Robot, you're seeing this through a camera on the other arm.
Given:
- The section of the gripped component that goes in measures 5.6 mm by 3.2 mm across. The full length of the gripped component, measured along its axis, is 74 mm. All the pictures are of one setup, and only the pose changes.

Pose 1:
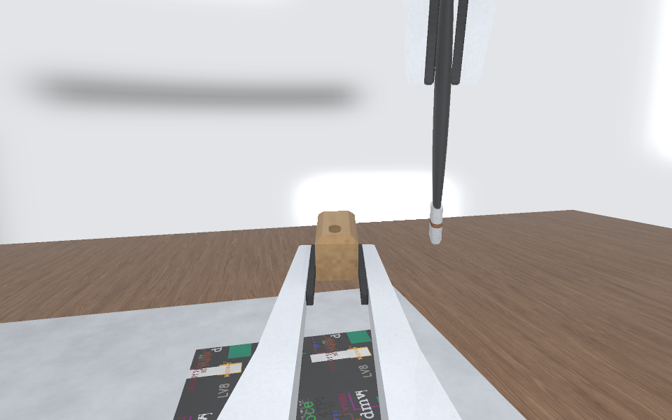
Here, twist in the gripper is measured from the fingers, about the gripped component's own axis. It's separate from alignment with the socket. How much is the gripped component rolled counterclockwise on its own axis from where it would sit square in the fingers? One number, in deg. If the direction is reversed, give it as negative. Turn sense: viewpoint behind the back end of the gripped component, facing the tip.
+14
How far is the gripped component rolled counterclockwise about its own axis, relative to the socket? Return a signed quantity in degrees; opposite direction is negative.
-4
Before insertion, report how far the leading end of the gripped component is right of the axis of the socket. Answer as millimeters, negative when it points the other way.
+32.2
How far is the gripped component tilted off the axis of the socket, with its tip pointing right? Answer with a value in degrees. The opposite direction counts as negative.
+3
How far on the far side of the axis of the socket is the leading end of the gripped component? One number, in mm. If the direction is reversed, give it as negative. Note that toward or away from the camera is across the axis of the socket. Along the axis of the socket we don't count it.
-8.0
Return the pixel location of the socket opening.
(334, 228)
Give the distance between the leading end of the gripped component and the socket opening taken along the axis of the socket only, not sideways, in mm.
1.2 mm

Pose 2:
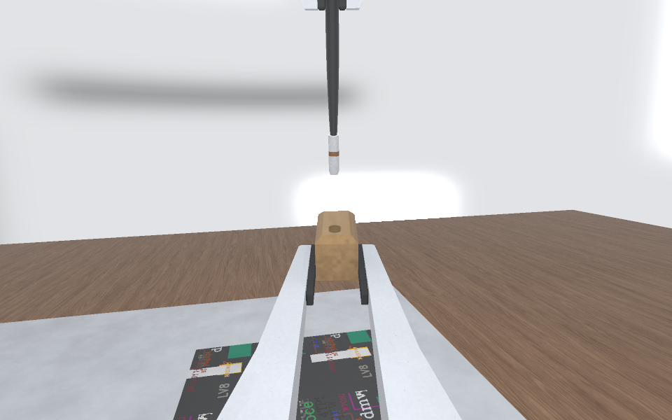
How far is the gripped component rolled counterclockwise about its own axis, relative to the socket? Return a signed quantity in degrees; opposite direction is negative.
0
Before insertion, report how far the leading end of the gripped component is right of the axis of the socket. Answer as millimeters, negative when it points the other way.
0.0
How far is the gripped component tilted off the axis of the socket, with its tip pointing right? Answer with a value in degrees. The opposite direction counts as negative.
0
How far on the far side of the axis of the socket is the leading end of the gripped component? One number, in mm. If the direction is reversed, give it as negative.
0.0
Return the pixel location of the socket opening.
(334, 228)
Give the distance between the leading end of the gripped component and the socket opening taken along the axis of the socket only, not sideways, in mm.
19.4 mm

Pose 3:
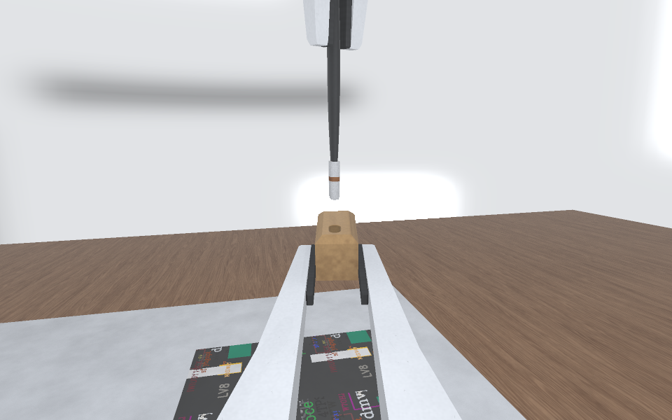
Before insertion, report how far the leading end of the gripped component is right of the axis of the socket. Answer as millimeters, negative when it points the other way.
0.0
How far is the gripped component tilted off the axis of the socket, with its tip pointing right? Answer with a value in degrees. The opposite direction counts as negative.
0
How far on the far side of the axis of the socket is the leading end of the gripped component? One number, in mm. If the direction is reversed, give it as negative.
+0.1
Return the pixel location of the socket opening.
(334, 228)
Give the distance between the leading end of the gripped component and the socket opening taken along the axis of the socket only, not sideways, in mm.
10.7 mm

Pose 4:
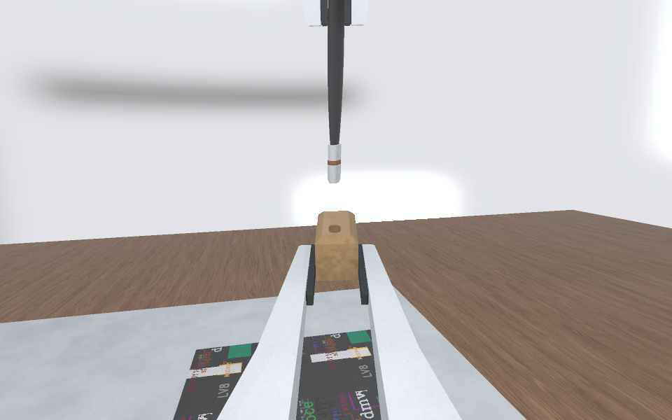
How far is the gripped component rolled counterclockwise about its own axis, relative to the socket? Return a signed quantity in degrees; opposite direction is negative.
-25
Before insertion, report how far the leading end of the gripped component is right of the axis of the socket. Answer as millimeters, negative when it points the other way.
0.0
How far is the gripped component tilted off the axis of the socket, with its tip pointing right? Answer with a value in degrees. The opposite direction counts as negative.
-1
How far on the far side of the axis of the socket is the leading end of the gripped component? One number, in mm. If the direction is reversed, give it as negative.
+1.3
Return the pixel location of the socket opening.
(334, 228)
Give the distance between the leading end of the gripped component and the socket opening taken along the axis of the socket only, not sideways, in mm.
16.0 mm

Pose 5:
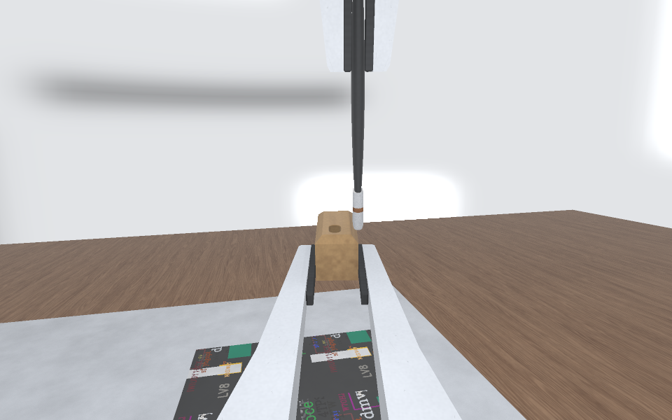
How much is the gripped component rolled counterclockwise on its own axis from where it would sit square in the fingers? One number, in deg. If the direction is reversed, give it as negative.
0
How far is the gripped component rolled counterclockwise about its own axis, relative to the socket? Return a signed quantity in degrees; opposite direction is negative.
0
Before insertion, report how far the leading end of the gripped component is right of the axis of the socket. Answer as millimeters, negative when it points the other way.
+7.6
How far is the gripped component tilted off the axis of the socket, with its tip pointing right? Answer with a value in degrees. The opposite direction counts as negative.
+1
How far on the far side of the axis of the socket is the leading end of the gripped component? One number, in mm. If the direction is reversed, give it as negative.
-6.6
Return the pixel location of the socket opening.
(334, 228)
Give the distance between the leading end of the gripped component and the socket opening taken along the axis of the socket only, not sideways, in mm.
3.5 mm

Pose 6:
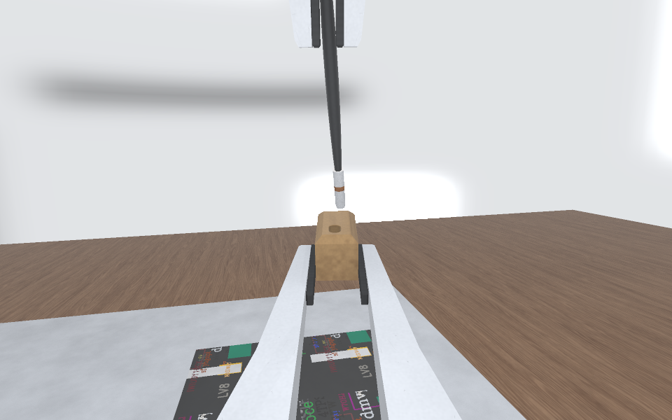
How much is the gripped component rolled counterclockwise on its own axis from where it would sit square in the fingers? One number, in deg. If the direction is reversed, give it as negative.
0
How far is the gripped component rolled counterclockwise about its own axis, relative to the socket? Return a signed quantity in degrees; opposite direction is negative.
0
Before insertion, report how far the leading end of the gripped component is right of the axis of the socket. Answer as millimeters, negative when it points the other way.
+2.0
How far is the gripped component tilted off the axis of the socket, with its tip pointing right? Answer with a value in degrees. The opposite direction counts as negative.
+3
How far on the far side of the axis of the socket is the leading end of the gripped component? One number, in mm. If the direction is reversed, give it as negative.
-4.6
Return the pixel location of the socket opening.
(334, 228)
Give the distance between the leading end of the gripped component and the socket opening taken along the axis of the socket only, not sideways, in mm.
9.9 mm

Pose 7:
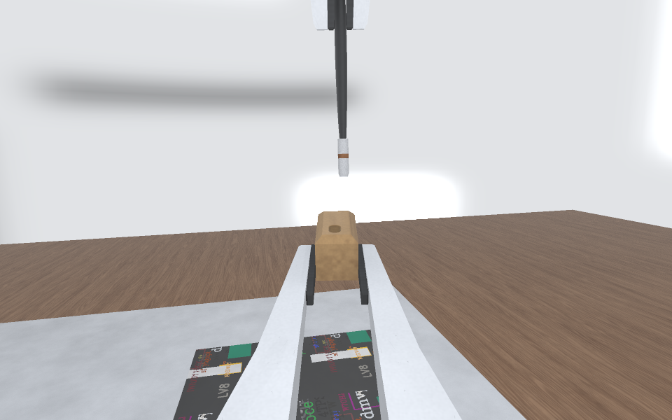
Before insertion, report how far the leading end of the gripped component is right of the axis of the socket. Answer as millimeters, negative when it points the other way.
+3.1
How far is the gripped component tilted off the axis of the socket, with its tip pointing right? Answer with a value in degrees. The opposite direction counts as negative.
+1
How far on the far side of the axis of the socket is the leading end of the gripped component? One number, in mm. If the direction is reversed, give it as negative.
+4.4
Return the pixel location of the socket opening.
(334, 228)
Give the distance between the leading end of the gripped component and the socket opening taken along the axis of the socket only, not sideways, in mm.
17.0 mm

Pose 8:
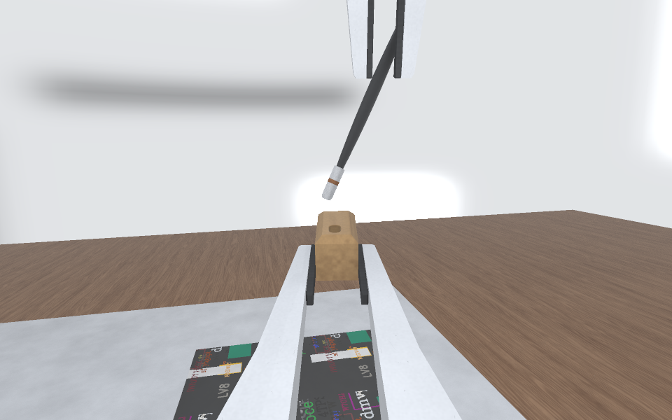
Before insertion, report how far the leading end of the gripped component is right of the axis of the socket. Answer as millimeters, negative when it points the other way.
-2.9
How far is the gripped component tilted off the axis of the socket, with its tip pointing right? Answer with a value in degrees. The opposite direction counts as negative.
-25
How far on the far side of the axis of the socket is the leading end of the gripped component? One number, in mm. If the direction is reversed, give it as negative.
+11.6
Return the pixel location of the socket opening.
(334, 228)
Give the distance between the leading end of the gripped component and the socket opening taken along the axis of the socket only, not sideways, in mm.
6.6 mm
